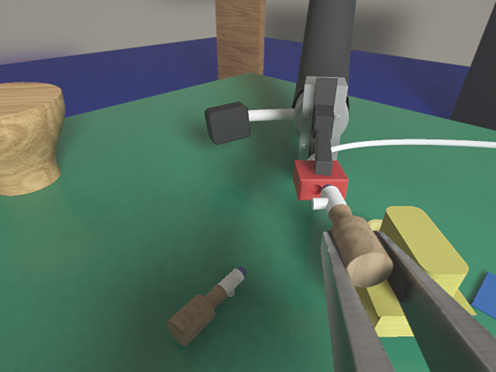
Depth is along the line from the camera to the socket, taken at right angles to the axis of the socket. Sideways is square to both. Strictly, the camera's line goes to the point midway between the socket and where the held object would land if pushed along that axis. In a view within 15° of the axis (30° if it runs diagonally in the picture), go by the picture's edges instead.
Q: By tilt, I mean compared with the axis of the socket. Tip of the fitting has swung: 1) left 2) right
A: 1

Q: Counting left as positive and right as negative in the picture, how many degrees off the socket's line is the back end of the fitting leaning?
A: -1.9°

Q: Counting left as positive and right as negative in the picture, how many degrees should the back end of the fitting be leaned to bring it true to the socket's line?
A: 1.9°

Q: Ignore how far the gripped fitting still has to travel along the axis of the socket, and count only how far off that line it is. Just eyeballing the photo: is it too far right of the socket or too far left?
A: It's too far right.

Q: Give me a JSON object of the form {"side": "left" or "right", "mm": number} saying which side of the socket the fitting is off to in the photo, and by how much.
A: {"side": "right", "mm": 7}

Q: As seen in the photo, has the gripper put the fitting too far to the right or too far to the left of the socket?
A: It has put it too far to the right.

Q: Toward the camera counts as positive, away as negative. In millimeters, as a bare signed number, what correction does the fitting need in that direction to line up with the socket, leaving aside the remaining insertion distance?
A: -14
